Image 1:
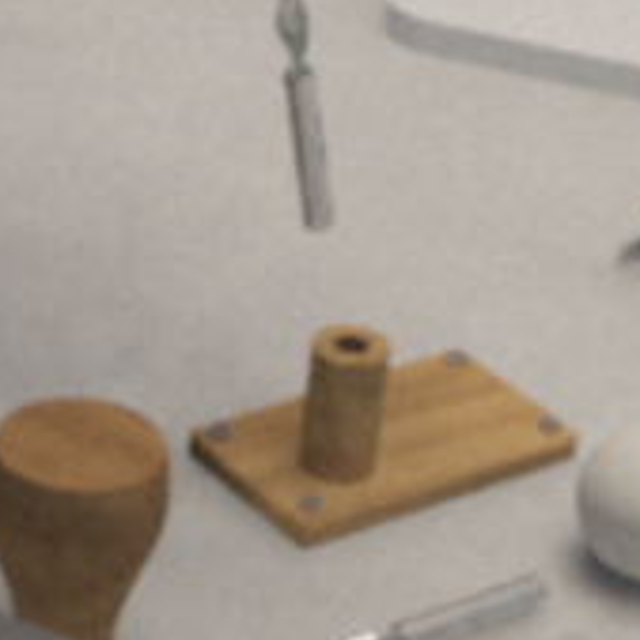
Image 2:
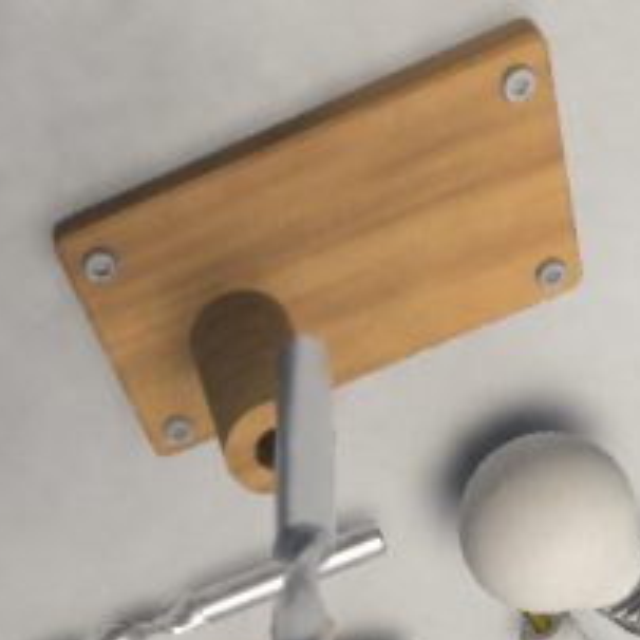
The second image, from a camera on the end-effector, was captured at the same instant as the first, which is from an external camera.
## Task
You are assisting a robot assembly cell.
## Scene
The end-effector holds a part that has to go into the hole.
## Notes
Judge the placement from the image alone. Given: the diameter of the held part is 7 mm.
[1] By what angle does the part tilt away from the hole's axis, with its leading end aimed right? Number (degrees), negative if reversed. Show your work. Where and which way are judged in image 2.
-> Leading end at [304, 357]
30 mm back along its center line: [304, 505]
If it were straight, that would be at [362, 504]
The difference has a component of 54.9 px left
At about 8.68 px/mm, that's 54.9 / 8.68 = 6.3 mm
Its back end leans asin(6.3 / 30) = 12° that way, so its leading end points right
Final answer: 12
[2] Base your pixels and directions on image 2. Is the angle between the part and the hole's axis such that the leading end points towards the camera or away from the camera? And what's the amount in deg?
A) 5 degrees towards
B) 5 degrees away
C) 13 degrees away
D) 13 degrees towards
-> B
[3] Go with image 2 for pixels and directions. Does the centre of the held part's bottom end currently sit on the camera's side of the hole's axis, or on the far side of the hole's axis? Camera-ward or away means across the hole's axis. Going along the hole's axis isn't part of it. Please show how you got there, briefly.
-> Image 2: leading end at [304, 357], hole at [280, 448]
Image 1: leading end at [319, 225], hole at [351, 344]
Let g be the gap along the axis, d the offset away from image 2's camera, and s the offset to the right in image 2
s ≈ 7.5 mm
In image 2 it looks -9.4 mm out along the axis: 0.62 g + 0.79 d - 0.02 s = -9.4
In image 1 it looks 24.5 mm out along the axis: 0.87 g - 0.37 d + 0.33 s = 24.5
Solving: g = 15.2 mm, d = -23.7 mm
Final answer: Camera's side
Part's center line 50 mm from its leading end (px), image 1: [291, 22]
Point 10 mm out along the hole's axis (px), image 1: [356, 303]
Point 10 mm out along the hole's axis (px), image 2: [294, 490]
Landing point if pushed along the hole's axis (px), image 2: [279, 294]
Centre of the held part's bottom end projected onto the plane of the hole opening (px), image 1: [311, 286]
